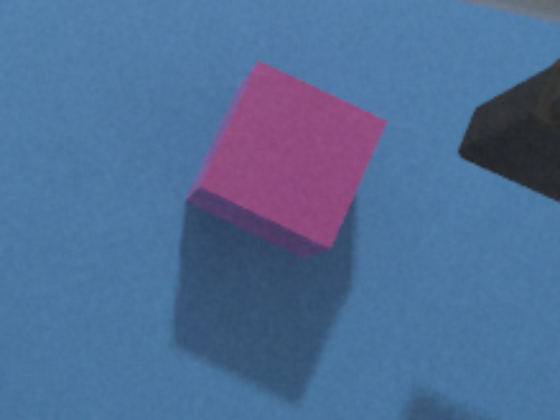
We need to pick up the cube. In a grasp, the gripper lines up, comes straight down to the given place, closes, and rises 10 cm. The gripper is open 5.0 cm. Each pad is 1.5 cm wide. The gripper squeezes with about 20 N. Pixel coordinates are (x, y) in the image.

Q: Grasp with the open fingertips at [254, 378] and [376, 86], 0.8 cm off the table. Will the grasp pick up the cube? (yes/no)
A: yes
